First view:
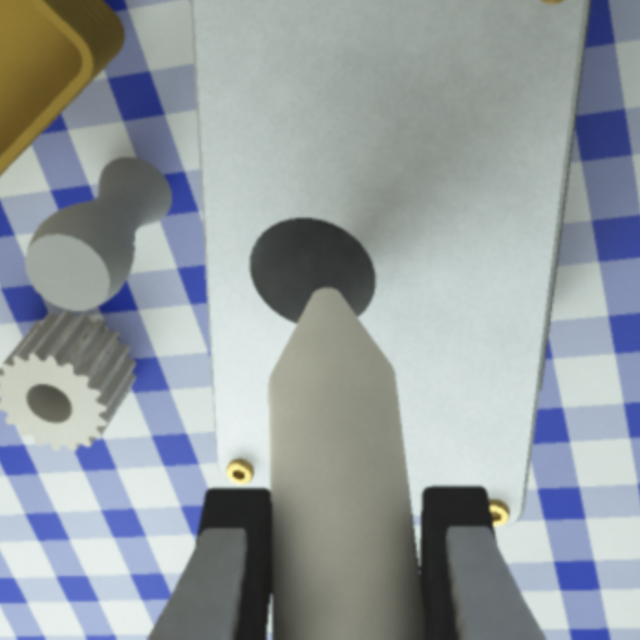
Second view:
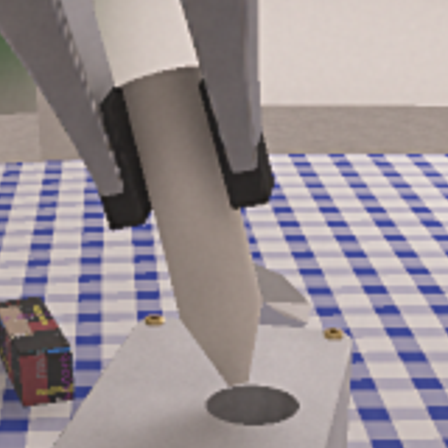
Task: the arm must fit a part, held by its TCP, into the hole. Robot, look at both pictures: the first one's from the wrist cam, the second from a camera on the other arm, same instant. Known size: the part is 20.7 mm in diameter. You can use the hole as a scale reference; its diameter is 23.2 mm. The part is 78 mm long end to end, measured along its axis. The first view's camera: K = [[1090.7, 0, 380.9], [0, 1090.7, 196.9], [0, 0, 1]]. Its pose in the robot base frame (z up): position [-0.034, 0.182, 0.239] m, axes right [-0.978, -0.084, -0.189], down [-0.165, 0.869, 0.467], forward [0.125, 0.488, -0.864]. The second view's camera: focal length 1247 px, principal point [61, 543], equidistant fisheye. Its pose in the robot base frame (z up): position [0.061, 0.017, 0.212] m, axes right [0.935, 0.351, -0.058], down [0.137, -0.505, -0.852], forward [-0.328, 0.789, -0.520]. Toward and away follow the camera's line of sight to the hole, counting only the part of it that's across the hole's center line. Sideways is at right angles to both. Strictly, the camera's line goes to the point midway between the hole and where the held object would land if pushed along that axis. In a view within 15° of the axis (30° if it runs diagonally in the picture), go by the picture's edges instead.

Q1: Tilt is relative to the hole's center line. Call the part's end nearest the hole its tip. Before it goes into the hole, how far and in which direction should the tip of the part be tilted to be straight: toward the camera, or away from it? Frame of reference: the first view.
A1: 8.0° away from the camera
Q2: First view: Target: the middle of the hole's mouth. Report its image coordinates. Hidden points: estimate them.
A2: [312, 274]
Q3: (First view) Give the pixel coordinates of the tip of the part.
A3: [326, 297]
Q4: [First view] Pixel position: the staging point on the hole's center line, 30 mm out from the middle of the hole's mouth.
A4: [264, 377]
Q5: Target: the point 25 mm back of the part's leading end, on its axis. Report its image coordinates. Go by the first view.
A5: [334, 415]
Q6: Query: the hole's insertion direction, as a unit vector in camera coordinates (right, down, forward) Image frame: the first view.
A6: [0.19, -0.47, 0.86]
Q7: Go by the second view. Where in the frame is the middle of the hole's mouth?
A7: [252, 404]
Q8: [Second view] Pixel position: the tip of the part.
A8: [238, 383]
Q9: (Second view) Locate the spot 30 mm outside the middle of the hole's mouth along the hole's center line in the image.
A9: [253, 290]
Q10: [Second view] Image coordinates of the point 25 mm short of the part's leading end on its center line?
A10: [214, 284]
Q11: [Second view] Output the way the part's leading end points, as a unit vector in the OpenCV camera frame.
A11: [0.25, 0.95, 0.21]
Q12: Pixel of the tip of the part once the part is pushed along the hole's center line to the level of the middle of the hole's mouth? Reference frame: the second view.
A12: [238, 401]
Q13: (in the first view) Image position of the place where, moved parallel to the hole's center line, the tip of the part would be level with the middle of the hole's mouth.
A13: [332, 282]
